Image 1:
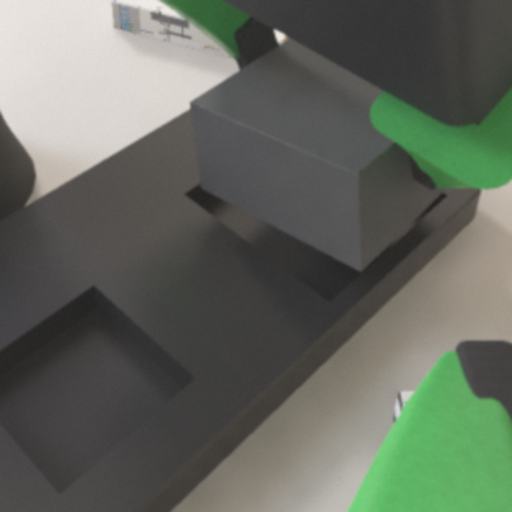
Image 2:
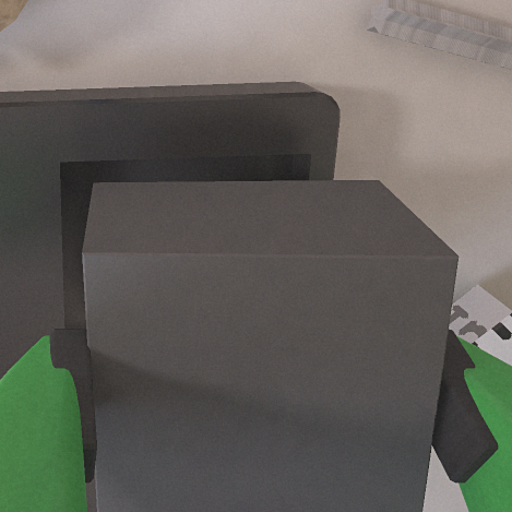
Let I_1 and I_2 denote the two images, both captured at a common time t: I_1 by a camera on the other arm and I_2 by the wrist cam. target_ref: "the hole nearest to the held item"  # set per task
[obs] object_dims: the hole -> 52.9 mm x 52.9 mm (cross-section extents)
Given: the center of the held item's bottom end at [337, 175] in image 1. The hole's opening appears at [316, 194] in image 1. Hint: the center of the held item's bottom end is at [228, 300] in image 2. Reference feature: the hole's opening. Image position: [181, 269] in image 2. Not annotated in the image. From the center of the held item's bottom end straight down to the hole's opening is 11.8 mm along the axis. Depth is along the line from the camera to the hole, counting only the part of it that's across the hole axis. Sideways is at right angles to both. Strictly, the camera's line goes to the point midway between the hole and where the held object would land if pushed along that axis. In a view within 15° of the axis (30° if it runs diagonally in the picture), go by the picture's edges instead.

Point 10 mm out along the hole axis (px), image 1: [318, 168]
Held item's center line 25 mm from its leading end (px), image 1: [333, 97]
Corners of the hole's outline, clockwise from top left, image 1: [183, 194], [305, 112], [448, 195], [329, 302]
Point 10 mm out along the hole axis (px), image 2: [192, 295]
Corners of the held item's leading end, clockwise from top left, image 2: [93, 182], [378, 179], [355, 412], [104, 399]
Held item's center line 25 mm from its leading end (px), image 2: [252, 389]
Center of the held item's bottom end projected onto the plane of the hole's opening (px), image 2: [211, 269]
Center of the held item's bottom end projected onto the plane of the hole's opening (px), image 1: [334, 207]
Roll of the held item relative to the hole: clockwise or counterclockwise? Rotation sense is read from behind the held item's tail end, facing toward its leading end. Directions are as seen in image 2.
Counterclockwise
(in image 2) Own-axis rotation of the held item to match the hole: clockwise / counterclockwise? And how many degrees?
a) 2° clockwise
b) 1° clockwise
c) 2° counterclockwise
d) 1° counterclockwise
a
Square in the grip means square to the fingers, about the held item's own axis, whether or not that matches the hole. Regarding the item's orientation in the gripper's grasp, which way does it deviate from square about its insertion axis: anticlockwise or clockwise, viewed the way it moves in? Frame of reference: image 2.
Anticlockwise
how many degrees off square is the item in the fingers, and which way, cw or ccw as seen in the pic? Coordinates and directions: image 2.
4° ccw
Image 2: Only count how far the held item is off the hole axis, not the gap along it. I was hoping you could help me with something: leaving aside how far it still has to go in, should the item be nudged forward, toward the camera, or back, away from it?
forward
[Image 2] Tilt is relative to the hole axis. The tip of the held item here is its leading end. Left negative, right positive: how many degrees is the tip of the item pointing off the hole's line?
8°
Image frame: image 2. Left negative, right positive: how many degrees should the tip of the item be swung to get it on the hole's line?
-8°
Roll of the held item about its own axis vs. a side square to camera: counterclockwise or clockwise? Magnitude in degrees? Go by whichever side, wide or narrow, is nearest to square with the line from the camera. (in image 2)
Clockwise, 14°
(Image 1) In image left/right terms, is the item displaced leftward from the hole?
No
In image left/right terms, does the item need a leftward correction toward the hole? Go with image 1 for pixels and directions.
Yes
